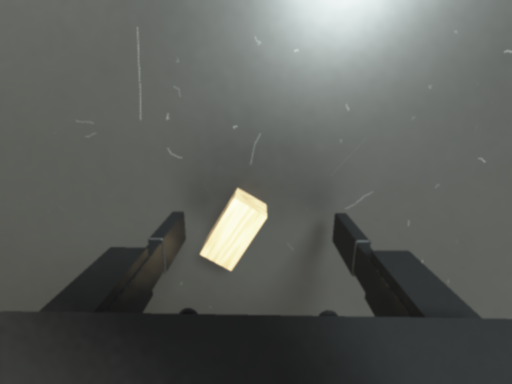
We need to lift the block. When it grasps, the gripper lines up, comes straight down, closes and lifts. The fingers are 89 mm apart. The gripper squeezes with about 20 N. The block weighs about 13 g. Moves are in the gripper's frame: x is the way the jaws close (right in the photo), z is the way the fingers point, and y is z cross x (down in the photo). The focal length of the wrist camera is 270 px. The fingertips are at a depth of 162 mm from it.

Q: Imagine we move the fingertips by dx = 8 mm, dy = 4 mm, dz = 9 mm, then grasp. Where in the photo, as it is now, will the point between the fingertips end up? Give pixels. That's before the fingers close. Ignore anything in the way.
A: (270, 226)

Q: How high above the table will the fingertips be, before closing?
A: 13 mm

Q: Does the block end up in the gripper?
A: Yes.
